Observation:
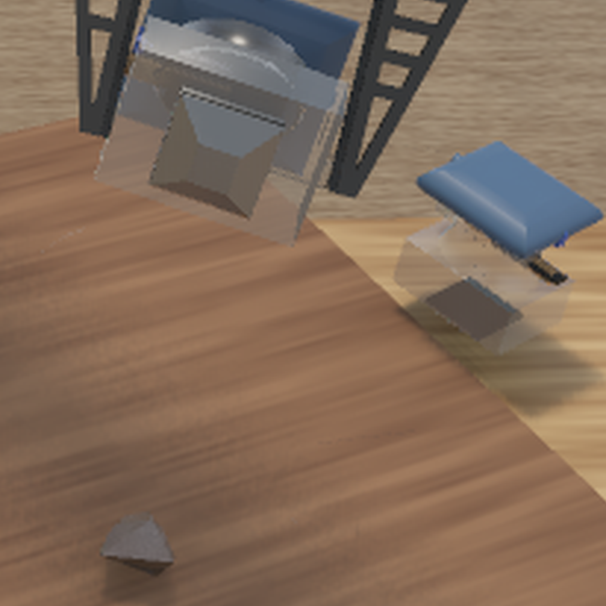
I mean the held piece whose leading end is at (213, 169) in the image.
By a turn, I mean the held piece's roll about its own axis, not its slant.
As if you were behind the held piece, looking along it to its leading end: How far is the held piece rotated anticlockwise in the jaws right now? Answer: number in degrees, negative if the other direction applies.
6
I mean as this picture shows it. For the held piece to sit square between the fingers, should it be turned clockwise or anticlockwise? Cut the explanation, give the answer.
Anticlockwise
